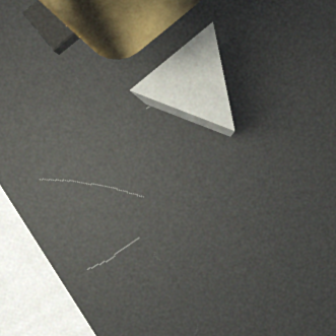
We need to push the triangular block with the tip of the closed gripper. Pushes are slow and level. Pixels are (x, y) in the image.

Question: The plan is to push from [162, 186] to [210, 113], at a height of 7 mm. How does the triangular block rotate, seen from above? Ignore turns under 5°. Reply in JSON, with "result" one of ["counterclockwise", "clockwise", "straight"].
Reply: {"result": "counterclockwise"}

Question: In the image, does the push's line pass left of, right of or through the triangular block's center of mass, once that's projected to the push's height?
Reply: Right of it

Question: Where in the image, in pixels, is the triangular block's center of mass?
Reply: [194, 89]
